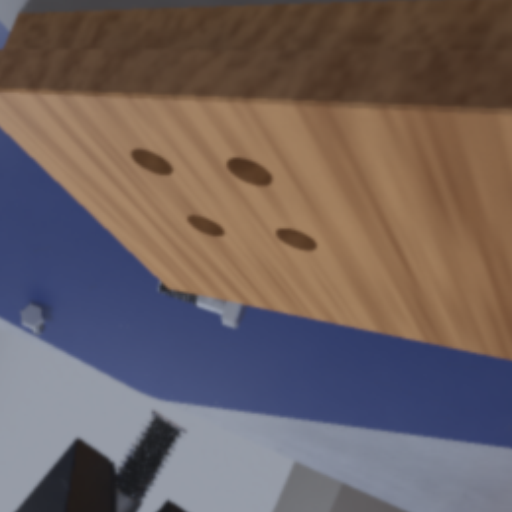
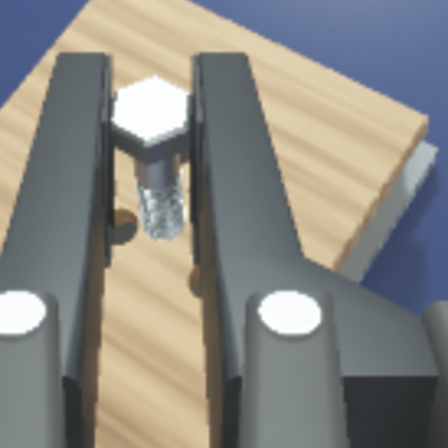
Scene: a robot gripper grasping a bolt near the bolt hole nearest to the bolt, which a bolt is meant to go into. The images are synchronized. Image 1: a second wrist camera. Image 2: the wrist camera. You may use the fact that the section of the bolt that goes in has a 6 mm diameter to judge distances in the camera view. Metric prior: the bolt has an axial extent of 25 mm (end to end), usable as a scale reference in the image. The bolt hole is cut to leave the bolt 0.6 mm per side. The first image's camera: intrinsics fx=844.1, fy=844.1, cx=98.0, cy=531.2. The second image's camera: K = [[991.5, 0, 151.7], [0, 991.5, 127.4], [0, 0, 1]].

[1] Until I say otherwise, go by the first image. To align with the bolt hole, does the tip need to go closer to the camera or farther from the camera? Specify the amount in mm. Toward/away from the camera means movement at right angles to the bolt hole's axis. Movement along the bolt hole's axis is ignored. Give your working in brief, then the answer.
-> The first image: tip at [170, 420], bolt hole at [249, 172]
The second image: tip at [163, 223], bolt hole at [208, 281]
Let g be the gap along the axis, d the offset away from the first image's camera, and s the offset to the right in the first image
s ≈ 3.6 mm
In the first image it looks 32.5 mm out along the axis: 0.92 g + 0.4 d - 0.01 s = 32.5
In the second image it looks 9.2 mm out along the axis: 0.35 g + 0.94 d - 0.06 s = 9.2
Solving: g = 37.0 mm, d = -3.8 mm
Answer: farther, 3.8 mm
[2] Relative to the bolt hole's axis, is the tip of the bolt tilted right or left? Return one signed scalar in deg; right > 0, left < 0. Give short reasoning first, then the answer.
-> Tip at [170, 420]
10 mm back along its center line: [131, 481]
If it were straight, that would be at [141, 486]
The difference has a component of 10.5 px left
At about 7.19 px/mm, that's 10.5 / 7.19 = 1.5 mm
Its rear end leans asin(1.5 / 10) = 9° that way, so its tip points right
Answer: +9
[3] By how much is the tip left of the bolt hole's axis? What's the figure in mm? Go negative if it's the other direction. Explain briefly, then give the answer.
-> Tip at [170, 420], bolt hole at [249, 172]
Gap along the axis ≈ 37.2 mm
Pushed straight in, it lands at [277, 171]
Its miss has a component of 25.5 px right
Scale that way ≈ 7.17 px/mm
Offset = 25.5 / 7.17 = 3.6 mm
Answer: -3.6
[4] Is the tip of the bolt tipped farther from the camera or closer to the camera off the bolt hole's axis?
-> closer
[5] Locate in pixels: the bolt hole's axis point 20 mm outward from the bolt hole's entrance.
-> [193, 302]
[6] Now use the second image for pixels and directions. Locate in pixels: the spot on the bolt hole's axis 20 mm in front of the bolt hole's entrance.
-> [193, 237]
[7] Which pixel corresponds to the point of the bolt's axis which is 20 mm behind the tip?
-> [153, 132]
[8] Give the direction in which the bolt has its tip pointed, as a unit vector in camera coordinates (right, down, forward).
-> [0.07, 0.63, 0.78]
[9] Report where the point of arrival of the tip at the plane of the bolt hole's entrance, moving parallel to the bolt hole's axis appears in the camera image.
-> [197, 308]
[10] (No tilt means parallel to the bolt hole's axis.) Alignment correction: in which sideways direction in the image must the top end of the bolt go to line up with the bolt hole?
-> Left
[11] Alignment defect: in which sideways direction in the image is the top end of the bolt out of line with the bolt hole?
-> Right
